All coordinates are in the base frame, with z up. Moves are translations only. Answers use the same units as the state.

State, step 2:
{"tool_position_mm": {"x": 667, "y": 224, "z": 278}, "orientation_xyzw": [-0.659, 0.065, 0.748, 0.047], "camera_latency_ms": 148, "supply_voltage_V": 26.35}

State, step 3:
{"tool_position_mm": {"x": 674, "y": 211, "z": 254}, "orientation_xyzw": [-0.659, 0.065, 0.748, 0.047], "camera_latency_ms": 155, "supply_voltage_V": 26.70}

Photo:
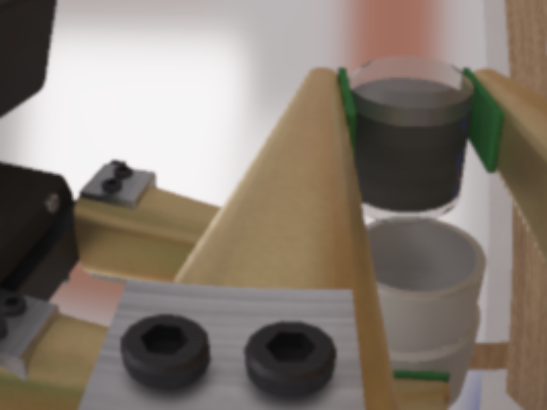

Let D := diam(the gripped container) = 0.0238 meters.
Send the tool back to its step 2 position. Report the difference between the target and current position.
{"x": -7, "y": 13, "z": 24}
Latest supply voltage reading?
26.70 V
